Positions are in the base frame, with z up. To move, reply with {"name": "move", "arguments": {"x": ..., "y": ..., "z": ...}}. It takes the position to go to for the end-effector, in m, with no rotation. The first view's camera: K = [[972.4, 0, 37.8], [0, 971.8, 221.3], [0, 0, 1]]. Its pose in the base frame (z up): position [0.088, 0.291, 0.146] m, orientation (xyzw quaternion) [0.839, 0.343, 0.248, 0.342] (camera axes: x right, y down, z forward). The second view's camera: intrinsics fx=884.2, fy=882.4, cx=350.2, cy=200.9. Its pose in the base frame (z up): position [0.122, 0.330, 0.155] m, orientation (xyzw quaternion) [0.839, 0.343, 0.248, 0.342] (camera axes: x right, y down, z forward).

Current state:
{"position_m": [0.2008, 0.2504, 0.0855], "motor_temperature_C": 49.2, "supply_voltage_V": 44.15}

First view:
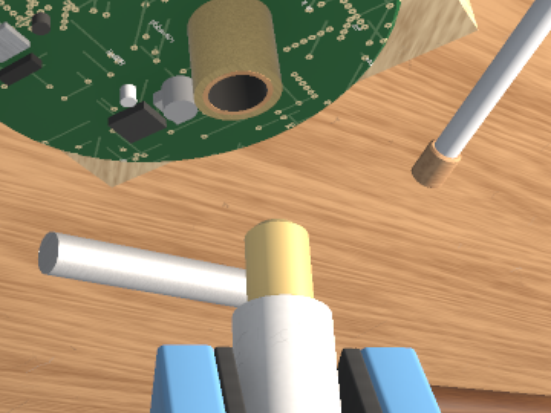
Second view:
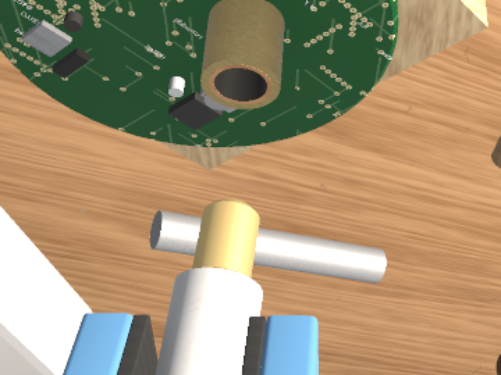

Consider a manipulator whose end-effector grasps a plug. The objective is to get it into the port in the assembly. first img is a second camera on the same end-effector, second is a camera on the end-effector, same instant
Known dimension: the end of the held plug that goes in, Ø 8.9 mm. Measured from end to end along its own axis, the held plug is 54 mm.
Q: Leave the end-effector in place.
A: {"name": "move", "arguments": {"x": 0.2008, "y": 0.2504, "z": 0.0855}}
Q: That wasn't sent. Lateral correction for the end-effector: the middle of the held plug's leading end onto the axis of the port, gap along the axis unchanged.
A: {"name": "move", "arguments": {"x": 0.2041, "y": 0.2456, "z": 0.0843}}
